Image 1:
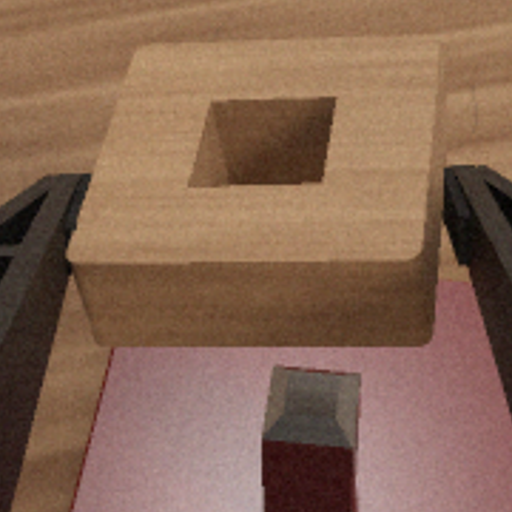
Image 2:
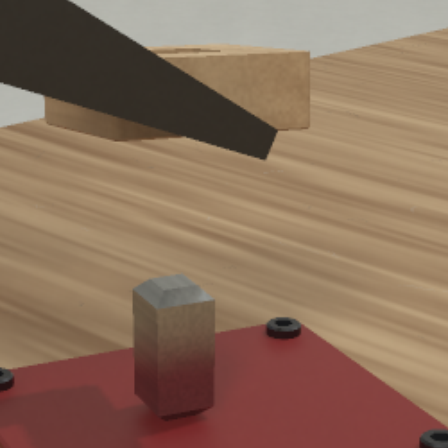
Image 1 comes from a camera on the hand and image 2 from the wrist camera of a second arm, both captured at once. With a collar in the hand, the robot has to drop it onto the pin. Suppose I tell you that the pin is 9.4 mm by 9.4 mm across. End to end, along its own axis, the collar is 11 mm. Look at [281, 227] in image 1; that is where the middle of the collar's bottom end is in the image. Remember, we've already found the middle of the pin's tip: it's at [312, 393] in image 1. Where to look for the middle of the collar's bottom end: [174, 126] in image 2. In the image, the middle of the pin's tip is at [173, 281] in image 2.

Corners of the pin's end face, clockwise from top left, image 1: [289, 370], [340, 375], [335, 418], [282, 413]
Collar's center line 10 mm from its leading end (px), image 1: [265, 147]
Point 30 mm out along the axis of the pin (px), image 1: [314, 191]
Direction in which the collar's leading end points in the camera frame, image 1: [0.14, 0.78, 0.61]
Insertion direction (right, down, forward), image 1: [0.00, 0.74, 0.67]
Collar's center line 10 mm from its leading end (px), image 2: [172, 56]
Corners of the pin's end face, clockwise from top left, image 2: [149, 278], [182, 273], [197, 284], [163, 290]
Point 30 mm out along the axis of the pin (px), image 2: [171, 83]
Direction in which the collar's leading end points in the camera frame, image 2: [0.02, 0.96, 0.27]
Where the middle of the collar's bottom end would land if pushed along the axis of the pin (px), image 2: [175, 273]
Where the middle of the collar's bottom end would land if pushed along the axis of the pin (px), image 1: [283, 377]
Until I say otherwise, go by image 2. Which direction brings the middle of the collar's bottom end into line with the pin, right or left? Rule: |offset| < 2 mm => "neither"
neither
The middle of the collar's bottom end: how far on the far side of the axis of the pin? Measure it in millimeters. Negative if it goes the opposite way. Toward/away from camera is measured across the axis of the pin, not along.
4
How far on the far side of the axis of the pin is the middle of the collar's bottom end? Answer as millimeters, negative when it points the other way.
4
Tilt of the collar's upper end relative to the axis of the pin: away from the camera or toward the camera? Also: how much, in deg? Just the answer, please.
Away, 9°
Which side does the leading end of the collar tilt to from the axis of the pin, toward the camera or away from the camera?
Toward
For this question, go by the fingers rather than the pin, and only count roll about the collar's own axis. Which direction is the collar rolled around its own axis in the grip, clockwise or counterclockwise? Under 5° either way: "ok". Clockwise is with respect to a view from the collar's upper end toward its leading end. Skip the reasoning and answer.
Clockwise
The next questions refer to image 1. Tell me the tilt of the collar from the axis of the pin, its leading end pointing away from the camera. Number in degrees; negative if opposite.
-4
